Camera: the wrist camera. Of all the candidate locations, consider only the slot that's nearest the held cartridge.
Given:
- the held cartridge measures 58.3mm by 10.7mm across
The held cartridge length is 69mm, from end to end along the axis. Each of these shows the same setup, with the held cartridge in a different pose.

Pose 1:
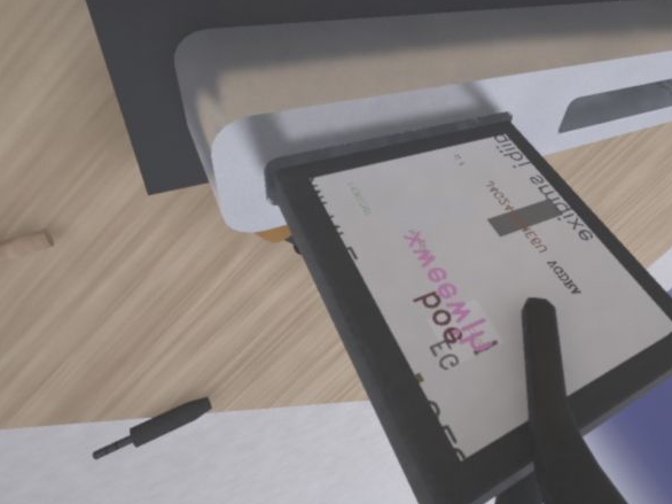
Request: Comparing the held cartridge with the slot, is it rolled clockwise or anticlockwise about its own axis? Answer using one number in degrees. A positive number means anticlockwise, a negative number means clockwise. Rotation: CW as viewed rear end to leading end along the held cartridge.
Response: 0
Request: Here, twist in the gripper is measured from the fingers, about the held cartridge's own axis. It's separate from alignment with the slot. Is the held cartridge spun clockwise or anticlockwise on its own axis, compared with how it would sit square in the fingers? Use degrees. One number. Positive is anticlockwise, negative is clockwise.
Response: 0
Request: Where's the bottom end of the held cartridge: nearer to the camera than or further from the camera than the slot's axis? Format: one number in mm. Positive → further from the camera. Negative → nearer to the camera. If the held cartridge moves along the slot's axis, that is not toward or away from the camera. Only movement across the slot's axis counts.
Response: 0.0
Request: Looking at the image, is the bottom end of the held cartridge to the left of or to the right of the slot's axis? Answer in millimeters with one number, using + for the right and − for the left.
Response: 0.0
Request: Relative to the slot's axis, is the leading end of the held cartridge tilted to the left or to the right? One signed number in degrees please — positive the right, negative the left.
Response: 0

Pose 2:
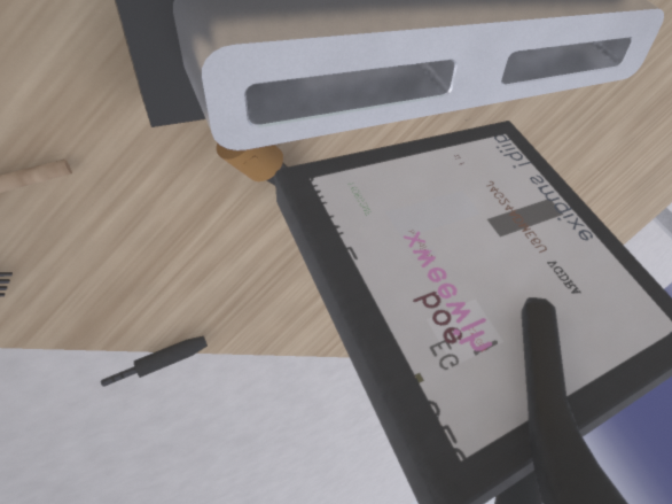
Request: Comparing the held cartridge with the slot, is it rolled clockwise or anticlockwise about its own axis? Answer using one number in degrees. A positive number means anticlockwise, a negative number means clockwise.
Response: 0
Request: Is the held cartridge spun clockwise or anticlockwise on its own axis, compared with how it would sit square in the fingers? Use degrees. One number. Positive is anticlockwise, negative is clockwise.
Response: 0
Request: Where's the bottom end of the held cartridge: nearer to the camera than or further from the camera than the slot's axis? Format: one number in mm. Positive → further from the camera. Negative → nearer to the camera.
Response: -8.8
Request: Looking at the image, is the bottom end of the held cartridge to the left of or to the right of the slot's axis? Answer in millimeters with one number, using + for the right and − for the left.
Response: -0.7
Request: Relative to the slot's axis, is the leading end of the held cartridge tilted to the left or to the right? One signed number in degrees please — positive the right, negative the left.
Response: 0

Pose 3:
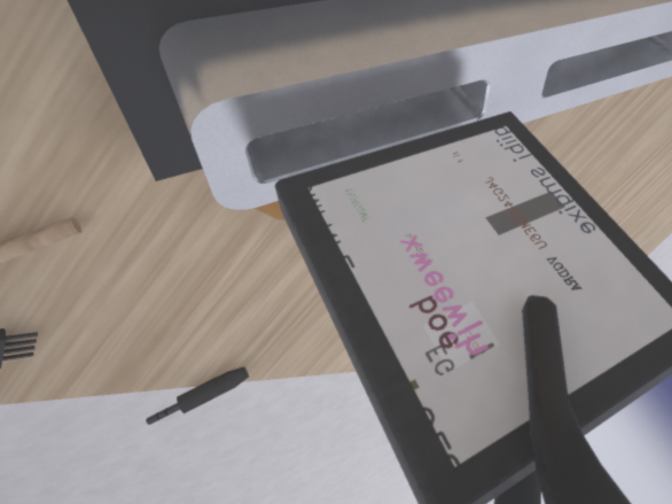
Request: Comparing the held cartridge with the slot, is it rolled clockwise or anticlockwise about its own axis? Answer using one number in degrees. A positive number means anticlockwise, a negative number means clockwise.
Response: 0
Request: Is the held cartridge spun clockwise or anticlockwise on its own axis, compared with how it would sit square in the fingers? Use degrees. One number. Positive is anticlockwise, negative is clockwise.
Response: 6
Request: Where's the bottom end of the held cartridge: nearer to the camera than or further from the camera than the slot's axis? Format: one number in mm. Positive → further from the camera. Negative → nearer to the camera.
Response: 0.3
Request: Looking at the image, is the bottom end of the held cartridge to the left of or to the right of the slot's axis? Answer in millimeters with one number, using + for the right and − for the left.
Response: 0.7

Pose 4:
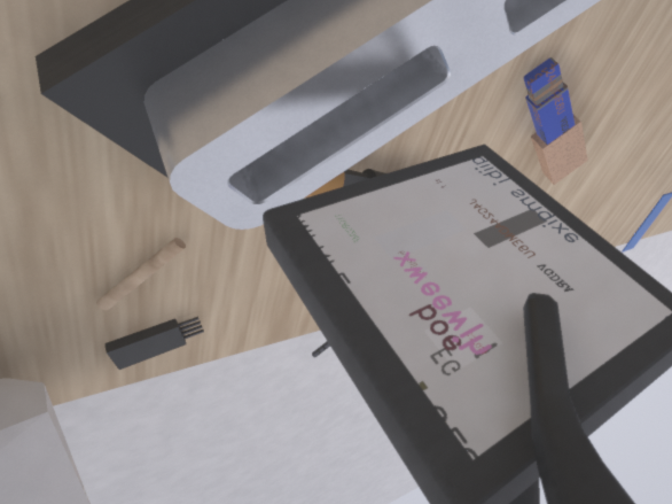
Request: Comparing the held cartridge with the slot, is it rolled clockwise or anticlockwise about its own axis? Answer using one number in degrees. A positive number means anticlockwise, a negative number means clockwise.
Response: -31
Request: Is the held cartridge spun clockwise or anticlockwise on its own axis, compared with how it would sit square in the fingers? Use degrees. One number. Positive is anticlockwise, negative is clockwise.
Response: 0
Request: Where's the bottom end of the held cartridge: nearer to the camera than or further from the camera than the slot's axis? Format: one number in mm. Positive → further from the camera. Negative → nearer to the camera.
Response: 3.9
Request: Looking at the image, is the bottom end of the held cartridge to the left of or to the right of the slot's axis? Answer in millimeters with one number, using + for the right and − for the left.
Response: 0.5
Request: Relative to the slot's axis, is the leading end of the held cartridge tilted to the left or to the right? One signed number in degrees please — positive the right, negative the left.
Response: -8

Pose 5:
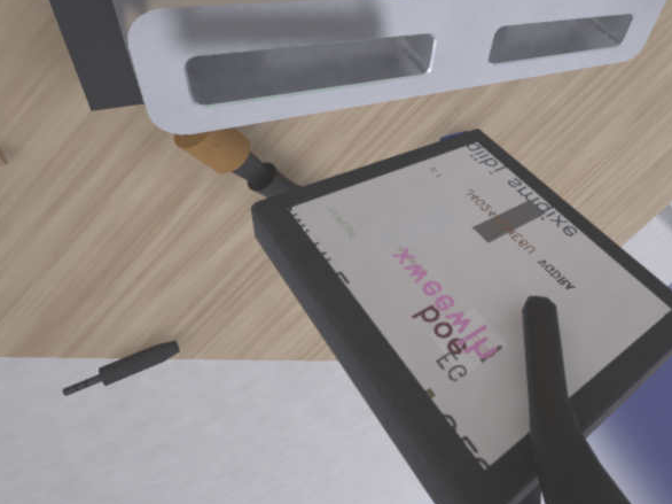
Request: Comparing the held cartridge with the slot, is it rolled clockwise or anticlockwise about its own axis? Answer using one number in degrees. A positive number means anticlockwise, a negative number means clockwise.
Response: 0
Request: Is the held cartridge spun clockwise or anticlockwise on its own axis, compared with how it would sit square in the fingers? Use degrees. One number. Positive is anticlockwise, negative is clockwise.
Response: 0
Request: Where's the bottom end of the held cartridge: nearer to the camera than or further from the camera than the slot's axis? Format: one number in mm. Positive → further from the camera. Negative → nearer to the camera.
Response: 8.2
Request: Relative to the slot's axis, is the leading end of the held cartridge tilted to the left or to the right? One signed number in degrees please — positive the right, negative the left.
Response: -8
